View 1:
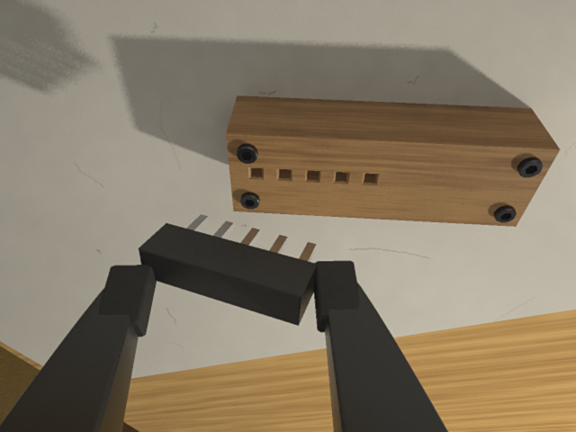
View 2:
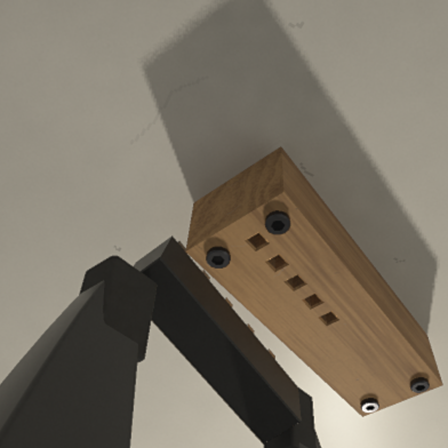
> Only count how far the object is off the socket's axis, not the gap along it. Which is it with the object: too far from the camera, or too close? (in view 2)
Too close to the camera, 6 mm.
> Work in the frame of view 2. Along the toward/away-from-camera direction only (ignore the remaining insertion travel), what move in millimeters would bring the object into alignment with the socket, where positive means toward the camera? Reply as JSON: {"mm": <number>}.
{"mm": -6}
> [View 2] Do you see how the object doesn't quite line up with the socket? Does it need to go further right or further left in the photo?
It needs to go further right.
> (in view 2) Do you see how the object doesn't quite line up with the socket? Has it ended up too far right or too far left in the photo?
It's ended up too far left.
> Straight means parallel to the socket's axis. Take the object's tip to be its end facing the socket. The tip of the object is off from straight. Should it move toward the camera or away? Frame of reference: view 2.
toward
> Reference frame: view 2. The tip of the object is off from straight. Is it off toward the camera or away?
away
